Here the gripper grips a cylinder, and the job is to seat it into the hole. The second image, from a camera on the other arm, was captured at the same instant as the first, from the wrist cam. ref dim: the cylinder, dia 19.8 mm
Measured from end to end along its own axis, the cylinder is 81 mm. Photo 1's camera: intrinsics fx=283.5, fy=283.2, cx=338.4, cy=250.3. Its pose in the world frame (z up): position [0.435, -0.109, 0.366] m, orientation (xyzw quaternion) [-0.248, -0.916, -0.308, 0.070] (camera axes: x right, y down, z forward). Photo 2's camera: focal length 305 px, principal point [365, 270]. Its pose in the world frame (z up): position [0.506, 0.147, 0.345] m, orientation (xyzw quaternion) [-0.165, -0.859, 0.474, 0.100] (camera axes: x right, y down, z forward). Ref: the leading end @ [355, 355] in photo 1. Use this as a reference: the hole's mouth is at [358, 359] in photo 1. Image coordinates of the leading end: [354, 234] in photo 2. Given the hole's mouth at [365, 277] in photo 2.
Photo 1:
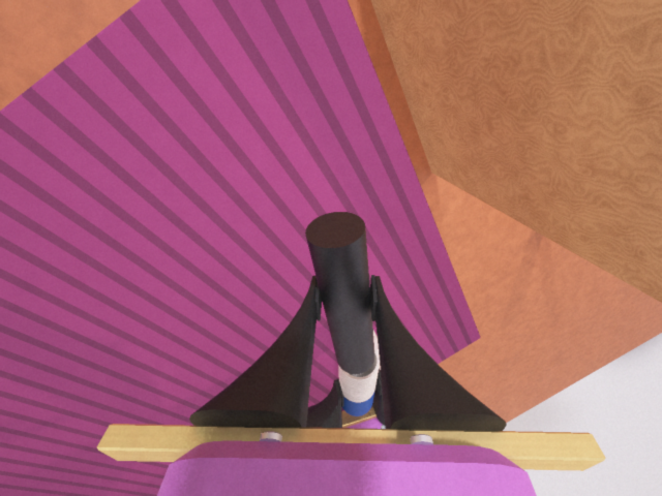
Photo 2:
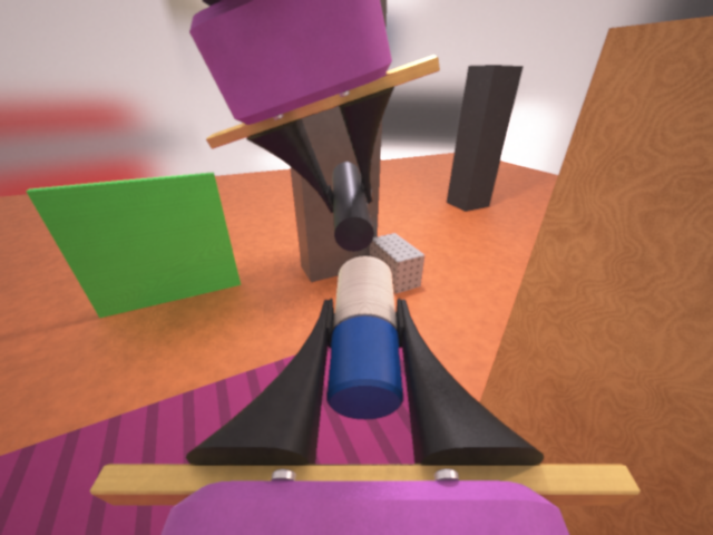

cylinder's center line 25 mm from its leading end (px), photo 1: [351, 327]
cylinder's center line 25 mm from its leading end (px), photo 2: [351, 212]
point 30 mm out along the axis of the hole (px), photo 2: [365, 240]
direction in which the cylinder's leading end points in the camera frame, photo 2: [0.10, 0.60, -0.79]
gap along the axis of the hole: 22.5 mm
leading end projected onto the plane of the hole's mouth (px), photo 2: [352, 263]
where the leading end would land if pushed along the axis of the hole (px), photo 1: [354, 375]

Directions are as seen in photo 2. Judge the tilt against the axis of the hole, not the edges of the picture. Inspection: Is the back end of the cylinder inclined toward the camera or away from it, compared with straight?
The back end is inclined 3° away from the camera.

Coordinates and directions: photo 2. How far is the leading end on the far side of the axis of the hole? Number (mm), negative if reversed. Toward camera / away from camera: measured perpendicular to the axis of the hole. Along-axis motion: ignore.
-8.2

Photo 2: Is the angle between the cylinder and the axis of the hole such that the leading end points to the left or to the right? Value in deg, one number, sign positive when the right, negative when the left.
+5
